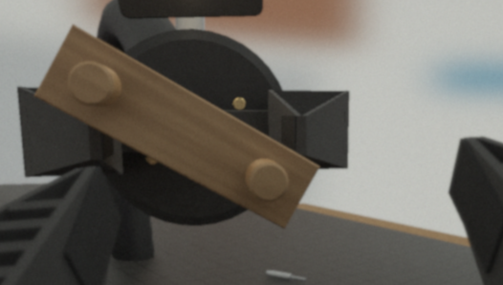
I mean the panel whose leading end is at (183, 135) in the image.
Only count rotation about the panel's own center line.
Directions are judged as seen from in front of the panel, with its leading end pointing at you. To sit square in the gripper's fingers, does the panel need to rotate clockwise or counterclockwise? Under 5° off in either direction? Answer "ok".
Counterclockwise
